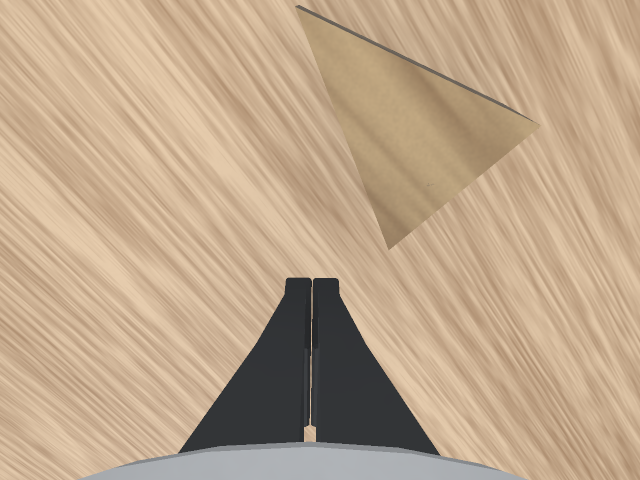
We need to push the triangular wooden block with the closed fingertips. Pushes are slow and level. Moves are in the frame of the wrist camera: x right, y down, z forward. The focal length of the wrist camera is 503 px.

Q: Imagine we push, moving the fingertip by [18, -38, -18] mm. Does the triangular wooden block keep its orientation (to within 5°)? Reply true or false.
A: false
